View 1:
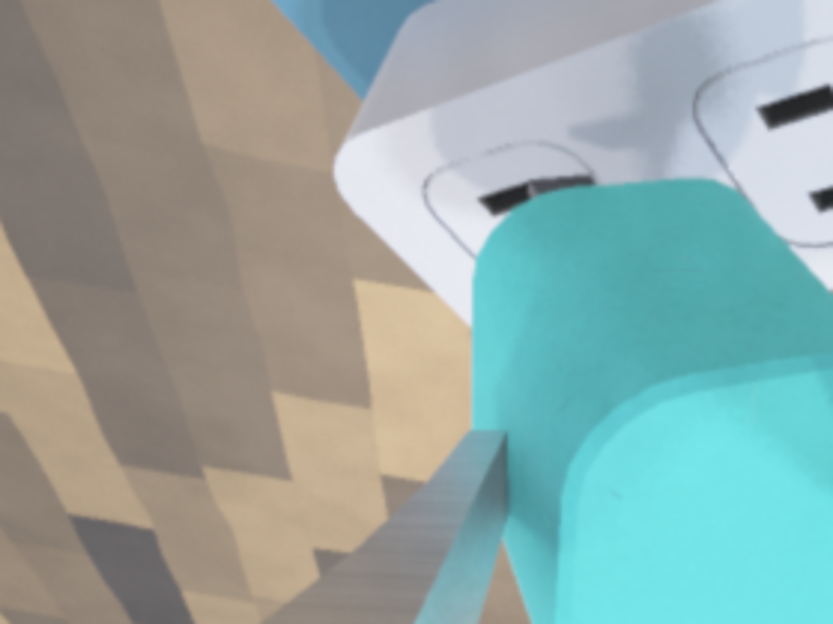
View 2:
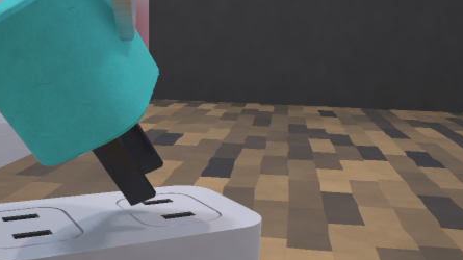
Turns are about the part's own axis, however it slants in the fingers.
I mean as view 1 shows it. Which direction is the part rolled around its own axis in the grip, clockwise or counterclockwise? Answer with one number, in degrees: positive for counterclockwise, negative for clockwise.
-5
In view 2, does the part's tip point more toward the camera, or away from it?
away
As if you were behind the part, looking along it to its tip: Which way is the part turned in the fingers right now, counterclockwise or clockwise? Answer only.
clockwise
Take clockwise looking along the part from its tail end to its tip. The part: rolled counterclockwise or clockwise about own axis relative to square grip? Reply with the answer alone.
clockwise
